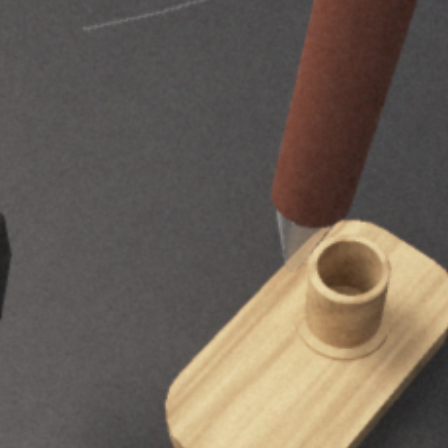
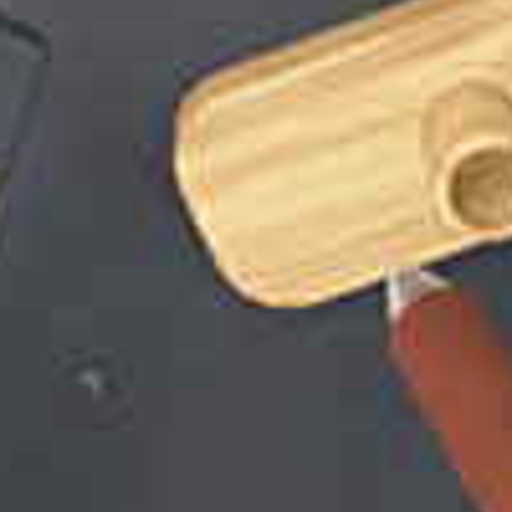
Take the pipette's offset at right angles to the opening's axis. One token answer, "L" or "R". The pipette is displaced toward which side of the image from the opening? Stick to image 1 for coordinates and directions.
L

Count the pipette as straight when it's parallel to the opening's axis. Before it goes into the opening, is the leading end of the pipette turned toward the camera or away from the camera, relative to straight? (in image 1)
toward

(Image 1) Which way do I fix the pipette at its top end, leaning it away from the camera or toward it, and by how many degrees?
Toward the camera, 7°

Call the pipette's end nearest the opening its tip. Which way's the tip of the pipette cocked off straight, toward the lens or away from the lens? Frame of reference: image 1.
Toward

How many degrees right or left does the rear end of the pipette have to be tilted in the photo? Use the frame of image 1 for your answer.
7° left.

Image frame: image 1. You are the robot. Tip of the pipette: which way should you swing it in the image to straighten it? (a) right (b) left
a

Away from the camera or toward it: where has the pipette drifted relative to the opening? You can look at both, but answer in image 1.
Toward it
